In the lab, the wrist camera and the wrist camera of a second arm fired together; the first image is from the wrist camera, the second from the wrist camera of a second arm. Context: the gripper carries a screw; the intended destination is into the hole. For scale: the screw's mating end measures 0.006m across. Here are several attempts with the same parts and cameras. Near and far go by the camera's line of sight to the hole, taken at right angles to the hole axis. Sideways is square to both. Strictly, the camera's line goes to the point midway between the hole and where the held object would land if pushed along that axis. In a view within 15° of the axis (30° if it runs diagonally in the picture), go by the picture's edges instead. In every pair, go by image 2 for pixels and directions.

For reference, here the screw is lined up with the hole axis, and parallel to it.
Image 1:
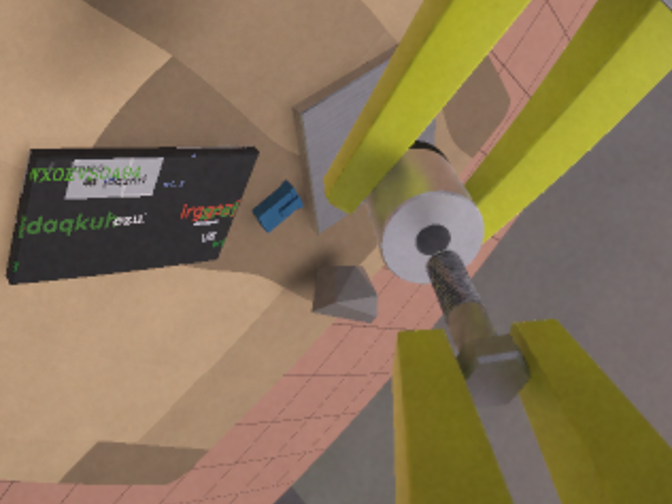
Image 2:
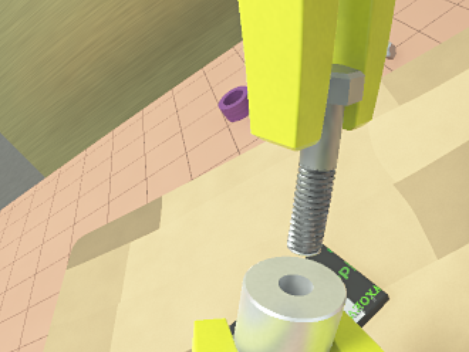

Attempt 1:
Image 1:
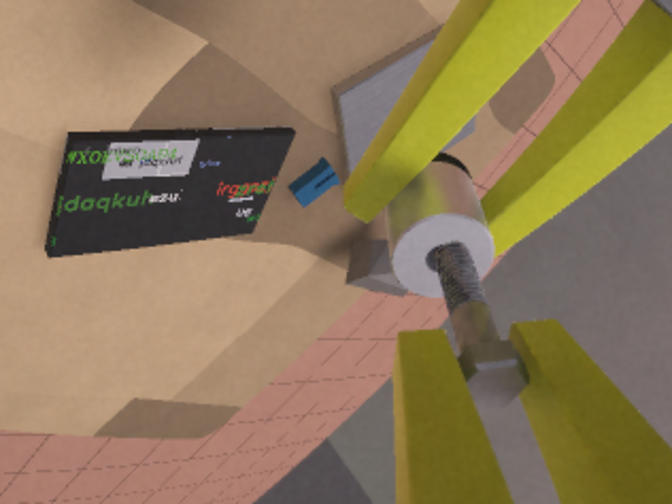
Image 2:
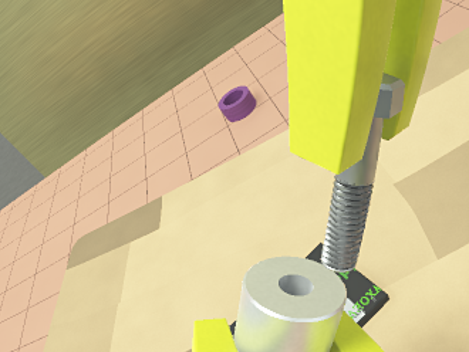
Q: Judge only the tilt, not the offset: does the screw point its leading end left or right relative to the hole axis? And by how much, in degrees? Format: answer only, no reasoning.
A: 1.2° right
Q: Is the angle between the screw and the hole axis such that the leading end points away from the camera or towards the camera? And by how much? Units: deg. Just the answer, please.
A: 2.4° away
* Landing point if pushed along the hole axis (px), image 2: (327, 301)

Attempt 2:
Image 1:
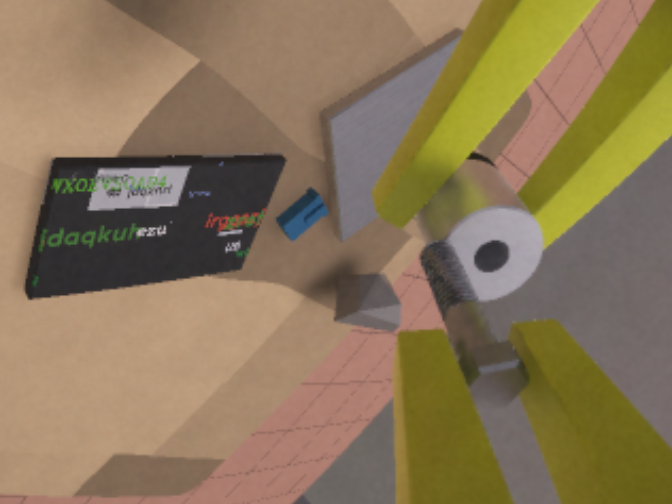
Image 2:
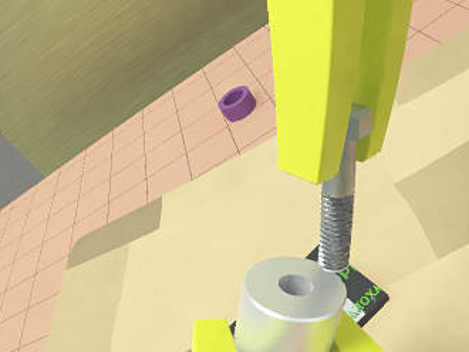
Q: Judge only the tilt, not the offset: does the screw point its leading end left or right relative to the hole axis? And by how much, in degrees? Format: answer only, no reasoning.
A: 7.5° right
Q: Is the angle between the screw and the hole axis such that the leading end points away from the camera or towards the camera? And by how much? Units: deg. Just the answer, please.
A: 0.2° towards
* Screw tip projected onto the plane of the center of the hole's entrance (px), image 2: (332, 267)
